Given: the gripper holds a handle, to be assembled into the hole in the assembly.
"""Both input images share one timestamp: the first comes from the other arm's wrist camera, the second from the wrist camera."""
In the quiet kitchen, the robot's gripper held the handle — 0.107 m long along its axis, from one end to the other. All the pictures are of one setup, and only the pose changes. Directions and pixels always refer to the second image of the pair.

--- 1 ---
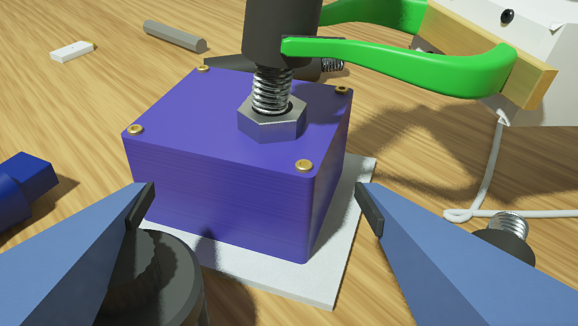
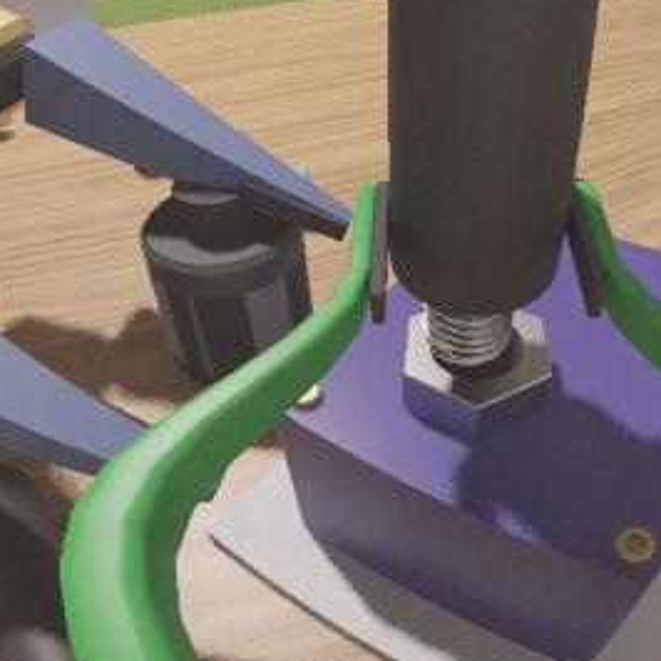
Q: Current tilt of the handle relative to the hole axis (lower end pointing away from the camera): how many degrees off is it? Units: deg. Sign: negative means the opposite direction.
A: 8
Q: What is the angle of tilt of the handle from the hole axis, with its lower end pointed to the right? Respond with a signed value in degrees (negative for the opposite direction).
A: -1
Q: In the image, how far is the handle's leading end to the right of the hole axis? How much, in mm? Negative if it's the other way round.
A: -2

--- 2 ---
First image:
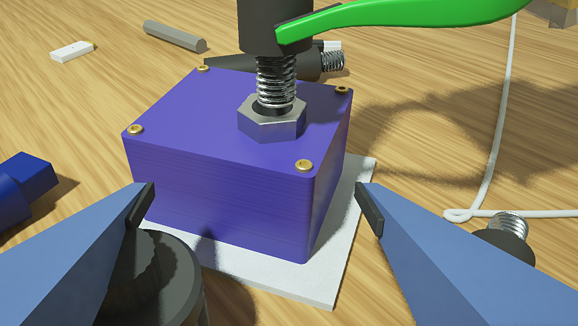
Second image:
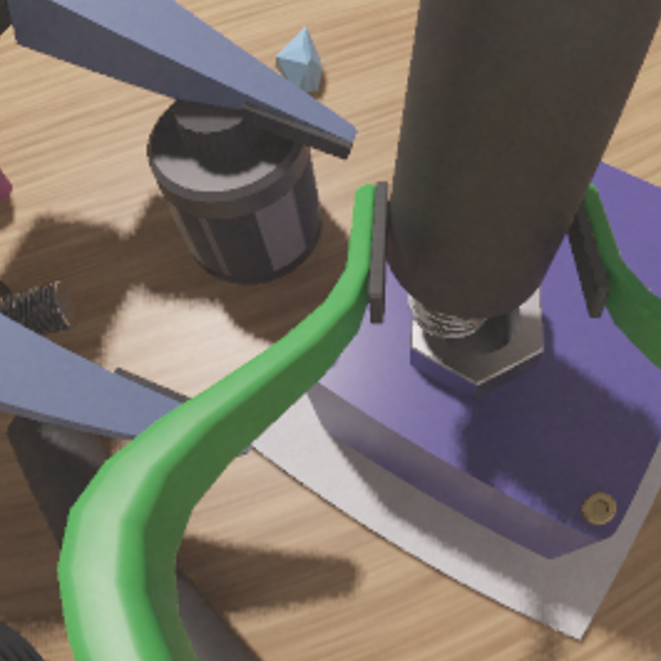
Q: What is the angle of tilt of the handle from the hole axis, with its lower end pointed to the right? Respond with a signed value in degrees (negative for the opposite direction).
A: -6
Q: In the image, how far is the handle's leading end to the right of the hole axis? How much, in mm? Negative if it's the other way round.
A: -6

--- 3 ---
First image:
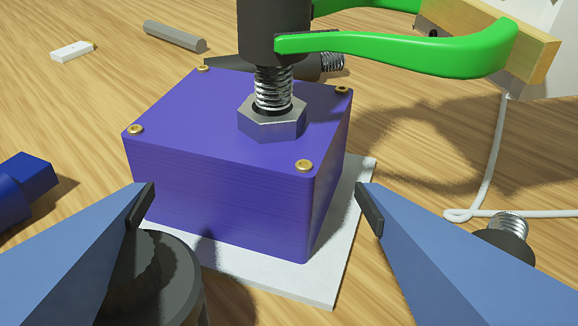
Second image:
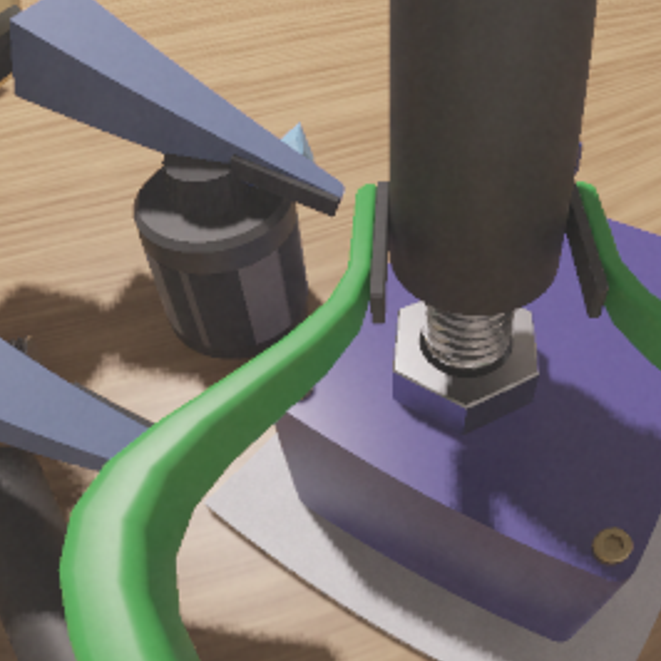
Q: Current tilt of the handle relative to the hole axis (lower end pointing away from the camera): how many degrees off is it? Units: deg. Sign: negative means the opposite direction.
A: 0
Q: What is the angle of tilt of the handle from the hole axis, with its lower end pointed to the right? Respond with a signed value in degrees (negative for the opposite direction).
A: 0
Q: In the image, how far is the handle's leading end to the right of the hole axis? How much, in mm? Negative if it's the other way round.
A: 0

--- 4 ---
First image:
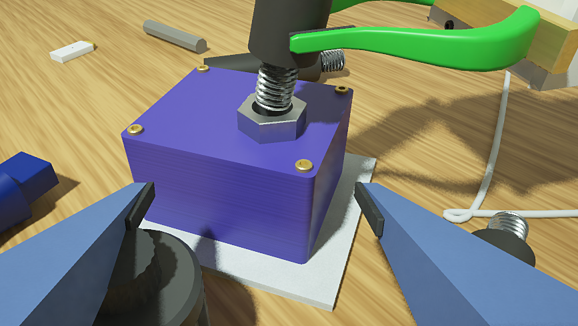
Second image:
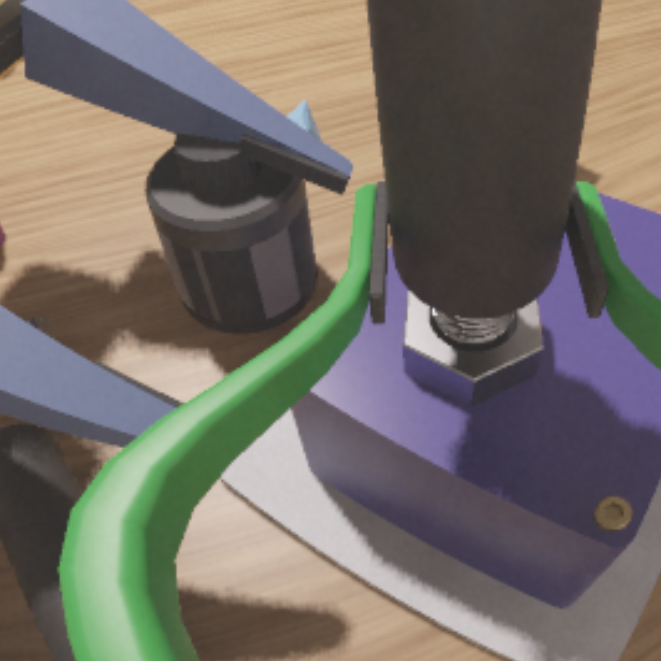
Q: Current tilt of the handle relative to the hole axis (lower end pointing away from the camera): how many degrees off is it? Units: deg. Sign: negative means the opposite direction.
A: 11
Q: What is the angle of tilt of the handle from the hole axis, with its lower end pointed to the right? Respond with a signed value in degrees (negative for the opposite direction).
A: 1
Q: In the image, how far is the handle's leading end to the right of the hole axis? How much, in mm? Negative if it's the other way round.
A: 0

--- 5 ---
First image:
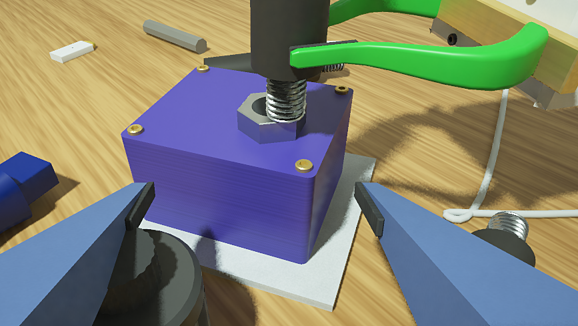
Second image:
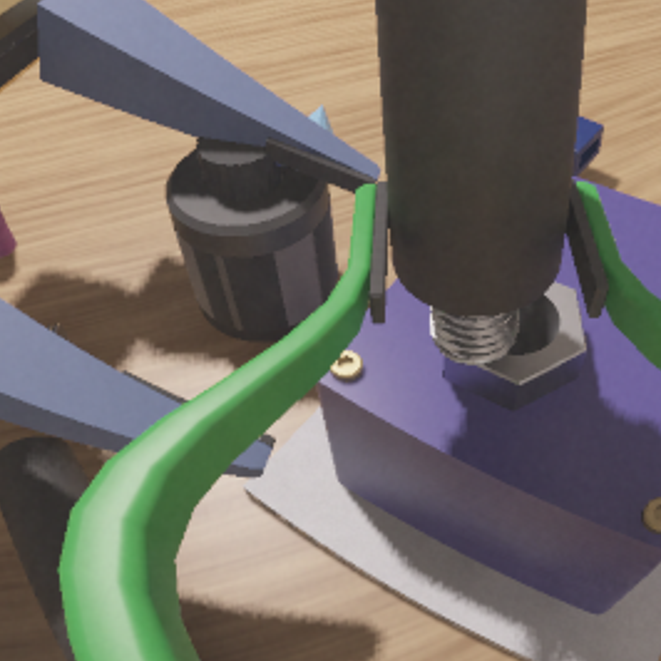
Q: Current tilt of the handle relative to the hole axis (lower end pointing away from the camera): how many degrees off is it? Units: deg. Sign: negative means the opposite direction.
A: 1
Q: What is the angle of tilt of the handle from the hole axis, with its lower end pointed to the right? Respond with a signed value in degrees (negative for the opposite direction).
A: 2
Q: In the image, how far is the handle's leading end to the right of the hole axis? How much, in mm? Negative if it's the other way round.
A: -7

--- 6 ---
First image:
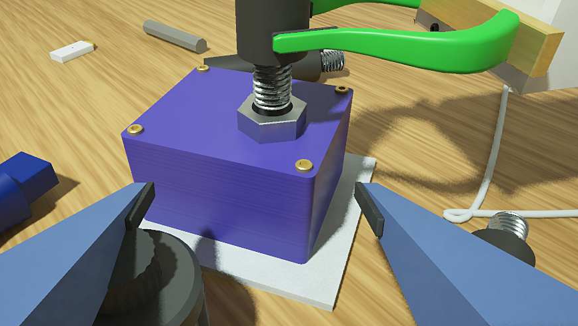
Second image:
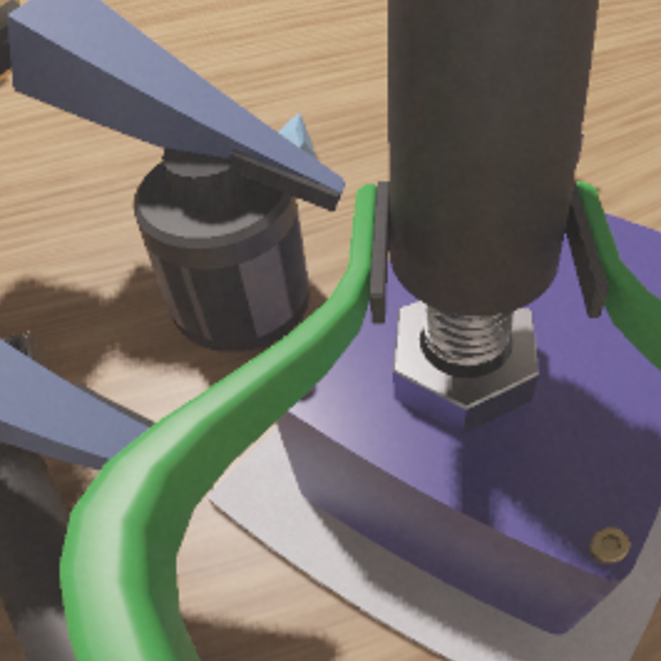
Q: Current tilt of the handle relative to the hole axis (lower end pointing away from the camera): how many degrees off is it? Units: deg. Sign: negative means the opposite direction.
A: 0
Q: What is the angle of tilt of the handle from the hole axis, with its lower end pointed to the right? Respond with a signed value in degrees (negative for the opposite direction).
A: 0
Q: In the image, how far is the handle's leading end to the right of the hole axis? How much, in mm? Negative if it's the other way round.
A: 0
